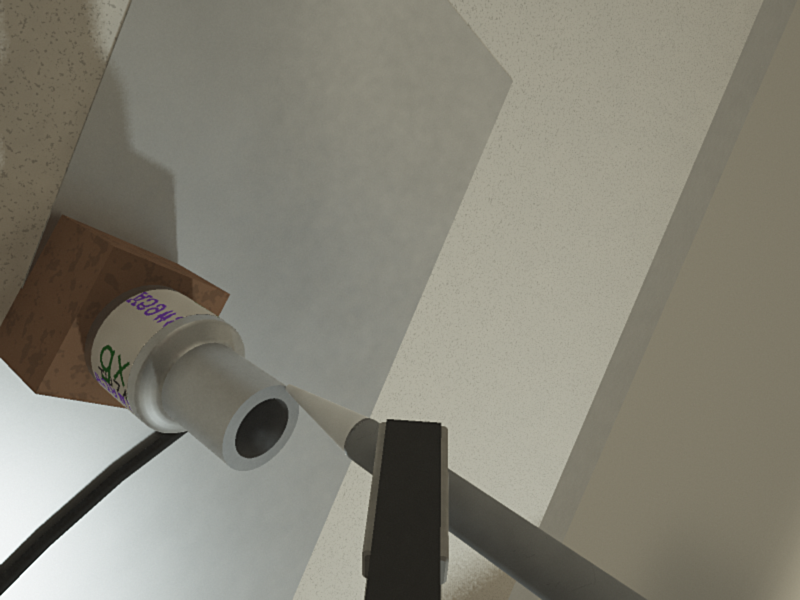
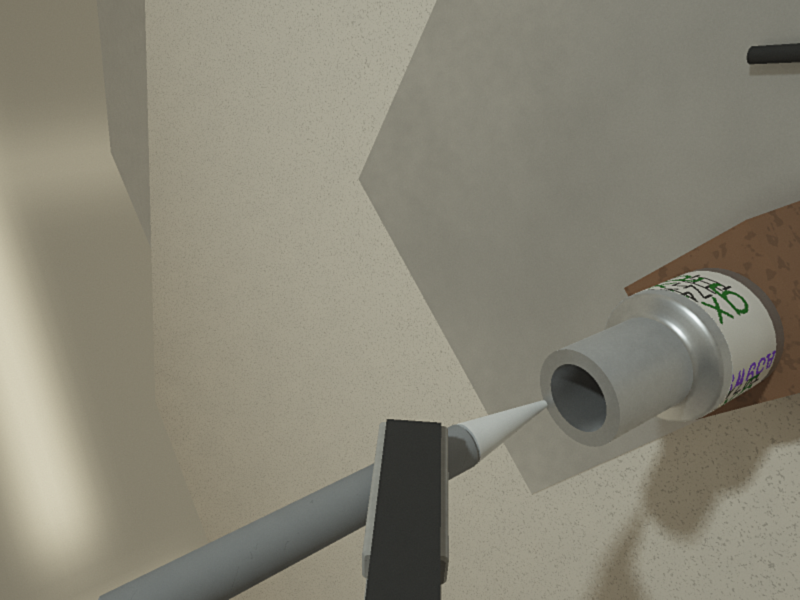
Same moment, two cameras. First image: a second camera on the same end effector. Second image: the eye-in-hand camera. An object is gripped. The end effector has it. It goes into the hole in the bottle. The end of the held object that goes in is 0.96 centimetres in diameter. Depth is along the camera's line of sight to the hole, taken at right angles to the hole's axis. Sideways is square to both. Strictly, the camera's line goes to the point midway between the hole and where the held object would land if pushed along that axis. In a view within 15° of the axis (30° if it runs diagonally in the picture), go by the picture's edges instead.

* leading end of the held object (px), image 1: (288, 387)
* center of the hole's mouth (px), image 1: (262, 428)
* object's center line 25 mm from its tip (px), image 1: (360, 437)
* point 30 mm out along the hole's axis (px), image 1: (350, 494)
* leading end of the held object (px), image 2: (544, 403)
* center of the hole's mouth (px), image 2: (577, 398)
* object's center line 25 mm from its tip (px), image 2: (465, 444)
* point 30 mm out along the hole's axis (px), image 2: (475, 448)
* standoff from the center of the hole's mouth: 0 mm
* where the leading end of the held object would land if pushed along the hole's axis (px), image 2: (544, 403)
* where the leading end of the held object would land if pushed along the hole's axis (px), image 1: (288, 387)

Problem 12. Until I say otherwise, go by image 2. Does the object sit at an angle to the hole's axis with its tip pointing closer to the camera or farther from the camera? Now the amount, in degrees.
1 degree farther

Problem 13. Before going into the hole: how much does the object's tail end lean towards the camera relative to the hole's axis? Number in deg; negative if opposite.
+1

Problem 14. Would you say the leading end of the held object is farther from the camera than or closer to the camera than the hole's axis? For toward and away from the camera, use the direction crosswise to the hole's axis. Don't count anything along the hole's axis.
farther
